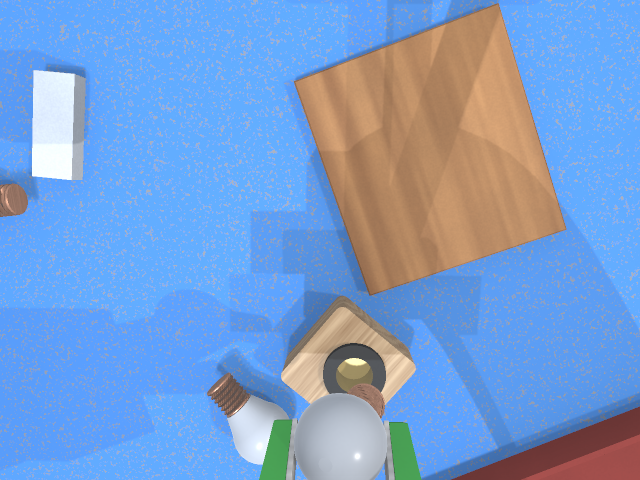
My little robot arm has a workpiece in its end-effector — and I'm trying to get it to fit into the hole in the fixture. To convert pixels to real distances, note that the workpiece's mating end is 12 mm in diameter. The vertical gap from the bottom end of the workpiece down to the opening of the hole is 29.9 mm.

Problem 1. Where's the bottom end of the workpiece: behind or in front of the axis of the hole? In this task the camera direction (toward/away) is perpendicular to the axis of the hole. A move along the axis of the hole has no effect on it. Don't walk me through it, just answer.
in front

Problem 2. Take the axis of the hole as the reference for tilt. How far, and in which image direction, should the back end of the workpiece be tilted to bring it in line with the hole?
16° to the right

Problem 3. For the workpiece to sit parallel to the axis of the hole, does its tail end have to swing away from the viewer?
yes

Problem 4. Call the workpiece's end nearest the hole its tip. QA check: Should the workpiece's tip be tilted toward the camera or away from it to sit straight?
The tip should be tilted 6° toward the camera.
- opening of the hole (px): (354, 375)
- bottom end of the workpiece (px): (365, 402)
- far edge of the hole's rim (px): (355, 393)
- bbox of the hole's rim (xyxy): [336, 358, 372, 393]
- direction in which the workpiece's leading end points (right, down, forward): [0.33, -0.04, 0.94]
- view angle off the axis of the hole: 24°
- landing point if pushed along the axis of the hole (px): (361, 362)
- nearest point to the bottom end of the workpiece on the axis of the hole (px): (357, 417)
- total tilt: 17°
